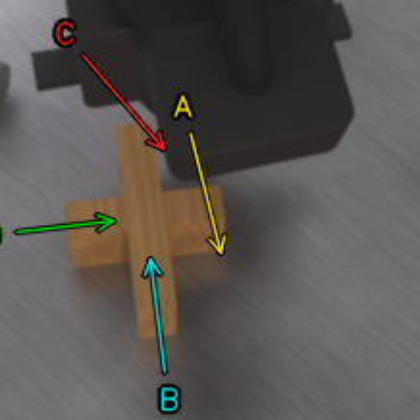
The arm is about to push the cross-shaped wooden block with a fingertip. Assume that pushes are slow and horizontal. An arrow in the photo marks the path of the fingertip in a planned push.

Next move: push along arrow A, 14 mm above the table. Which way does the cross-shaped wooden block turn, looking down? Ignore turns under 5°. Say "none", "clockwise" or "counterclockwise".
clockwise
